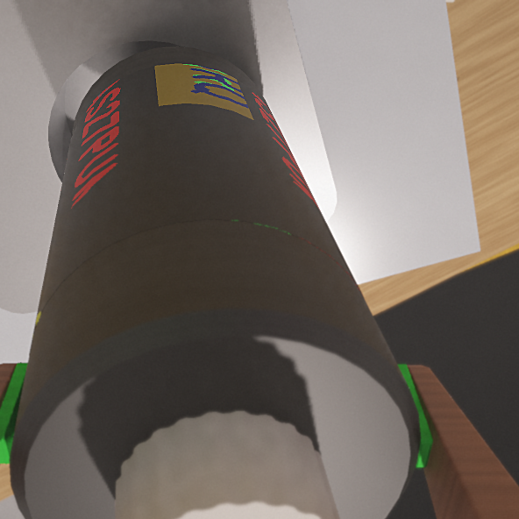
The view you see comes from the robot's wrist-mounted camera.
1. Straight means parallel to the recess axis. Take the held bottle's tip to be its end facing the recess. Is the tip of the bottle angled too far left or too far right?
Too far left
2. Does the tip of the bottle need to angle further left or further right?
Further right
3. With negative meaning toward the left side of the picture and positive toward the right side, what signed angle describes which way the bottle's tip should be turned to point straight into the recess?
+5°
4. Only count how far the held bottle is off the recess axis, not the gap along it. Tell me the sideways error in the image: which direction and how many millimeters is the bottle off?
Right, 6 mm
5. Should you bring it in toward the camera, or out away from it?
Out away from it
